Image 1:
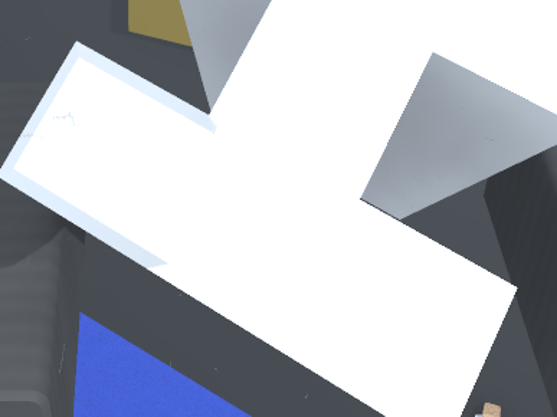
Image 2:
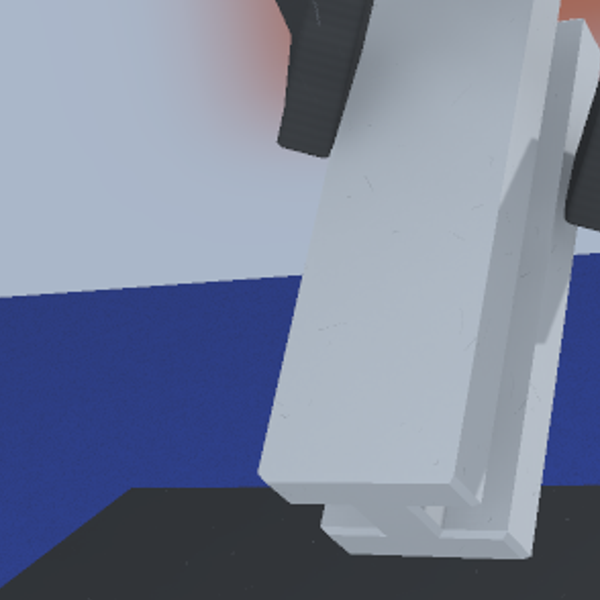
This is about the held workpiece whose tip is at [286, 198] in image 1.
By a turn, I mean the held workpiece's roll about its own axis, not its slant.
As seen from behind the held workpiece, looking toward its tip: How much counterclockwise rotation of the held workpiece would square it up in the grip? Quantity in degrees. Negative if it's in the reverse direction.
31
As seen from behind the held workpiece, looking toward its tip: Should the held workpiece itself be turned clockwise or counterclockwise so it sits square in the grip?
counterclockwise
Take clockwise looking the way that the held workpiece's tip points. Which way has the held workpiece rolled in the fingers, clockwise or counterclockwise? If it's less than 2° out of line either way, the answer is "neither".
clockwise
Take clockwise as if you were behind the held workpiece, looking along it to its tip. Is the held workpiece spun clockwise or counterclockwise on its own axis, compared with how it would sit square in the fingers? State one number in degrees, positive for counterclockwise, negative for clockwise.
-31
